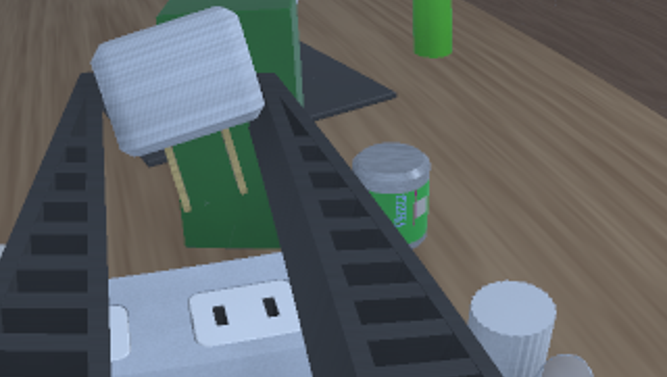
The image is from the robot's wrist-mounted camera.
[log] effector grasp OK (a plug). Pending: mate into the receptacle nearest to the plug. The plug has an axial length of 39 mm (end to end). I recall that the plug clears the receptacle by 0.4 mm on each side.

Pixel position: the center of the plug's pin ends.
(215, 199)
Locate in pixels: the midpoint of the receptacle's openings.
(245, 311)
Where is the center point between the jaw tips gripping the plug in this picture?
(177, 100)
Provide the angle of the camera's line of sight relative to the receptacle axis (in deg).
51.7
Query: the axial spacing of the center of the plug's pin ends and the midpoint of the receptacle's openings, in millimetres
35
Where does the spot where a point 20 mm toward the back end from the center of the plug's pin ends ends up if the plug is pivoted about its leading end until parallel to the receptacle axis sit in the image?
(206, 115)
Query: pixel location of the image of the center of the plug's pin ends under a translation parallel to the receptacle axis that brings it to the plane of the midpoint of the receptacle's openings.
(226, 323)
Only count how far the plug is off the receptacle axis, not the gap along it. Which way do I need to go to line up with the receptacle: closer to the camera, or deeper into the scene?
Deeper into the scene.
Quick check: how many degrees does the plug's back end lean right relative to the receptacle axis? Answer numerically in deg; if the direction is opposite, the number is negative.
-11.3
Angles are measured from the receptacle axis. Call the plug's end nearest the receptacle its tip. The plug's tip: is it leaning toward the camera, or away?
toward
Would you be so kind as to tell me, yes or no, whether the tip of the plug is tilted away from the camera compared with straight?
No
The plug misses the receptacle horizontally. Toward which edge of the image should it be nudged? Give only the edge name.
right
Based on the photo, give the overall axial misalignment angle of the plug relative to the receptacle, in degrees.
16.3
